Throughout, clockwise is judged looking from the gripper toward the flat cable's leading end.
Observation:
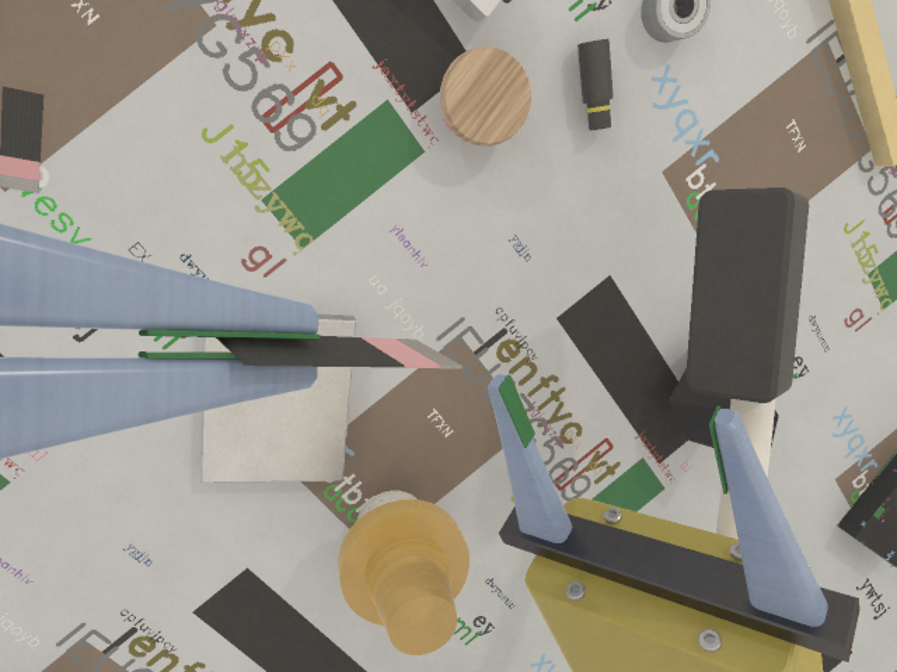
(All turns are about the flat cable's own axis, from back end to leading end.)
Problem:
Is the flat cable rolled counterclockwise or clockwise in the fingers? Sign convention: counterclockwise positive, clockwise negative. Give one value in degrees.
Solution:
-19
